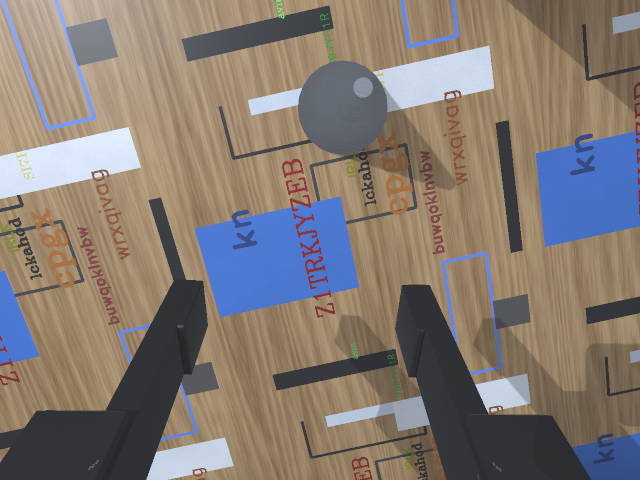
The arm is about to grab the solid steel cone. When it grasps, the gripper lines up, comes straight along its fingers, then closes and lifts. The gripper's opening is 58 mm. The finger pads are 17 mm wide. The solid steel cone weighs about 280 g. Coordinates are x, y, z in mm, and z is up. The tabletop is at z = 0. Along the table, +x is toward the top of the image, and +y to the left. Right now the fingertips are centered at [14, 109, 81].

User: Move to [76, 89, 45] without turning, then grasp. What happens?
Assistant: It's held firmly, and lifts cleanly.
